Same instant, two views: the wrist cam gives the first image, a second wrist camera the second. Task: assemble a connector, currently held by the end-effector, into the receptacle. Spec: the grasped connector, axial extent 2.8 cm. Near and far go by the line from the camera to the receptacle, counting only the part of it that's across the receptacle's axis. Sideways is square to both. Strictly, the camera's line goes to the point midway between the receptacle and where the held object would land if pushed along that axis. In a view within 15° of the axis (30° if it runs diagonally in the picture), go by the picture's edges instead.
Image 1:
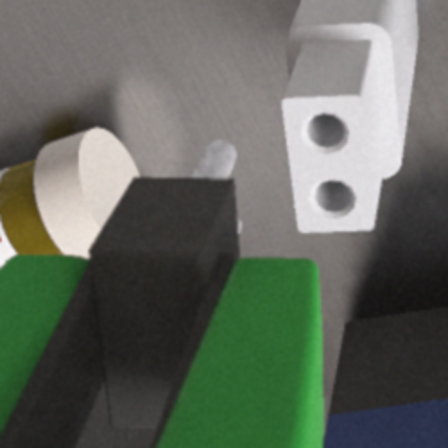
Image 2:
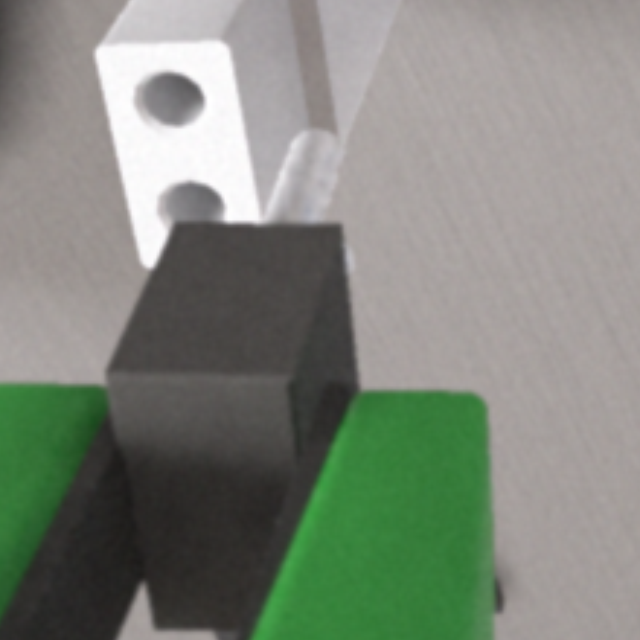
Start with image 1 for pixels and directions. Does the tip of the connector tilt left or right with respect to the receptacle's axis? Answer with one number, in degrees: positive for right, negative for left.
+1

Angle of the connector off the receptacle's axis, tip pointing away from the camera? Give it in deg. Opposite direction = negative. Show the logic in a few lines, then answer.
If it were straight, the connector would be seen about 32° from end-on
It's seen about 30° from end-on
Its rear end leans 32 - 30 = 2° closer to the camera, so its tip points farther from the camera
Answer: +2

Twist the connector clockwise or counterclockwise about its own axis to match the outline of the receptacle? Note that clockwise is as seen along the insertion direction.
Counterclockwise

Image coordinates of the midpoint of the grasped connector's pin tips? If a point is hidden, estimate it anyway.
(224, 189)

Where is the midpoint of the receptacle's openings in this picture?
(329, 166)

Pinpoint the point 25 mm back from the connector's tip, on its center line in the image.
(161, 325)

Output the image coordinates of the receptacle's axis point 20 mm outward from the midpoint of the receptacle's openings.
(302, 271)

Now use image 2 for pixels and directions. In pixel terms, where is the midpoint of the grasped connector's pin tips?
(324, 205)

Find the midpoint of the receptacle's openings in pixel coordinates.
(183, 158)

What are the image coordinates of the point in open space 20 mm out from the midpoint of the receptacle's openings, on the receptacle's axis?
(89, 335)

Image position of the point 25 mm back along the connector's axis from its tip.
(231, 477)

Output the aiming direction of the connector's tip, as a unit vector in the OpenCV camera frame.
[0.00, -0.51, 0.86]

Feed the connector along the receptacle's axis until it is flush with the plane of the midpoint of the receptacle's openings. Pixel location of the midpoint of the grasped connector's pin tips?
(341, 162)

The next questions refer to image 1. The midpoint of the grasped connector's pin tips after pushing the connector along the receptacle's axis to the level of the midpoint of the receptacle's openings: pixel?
(234, 163)
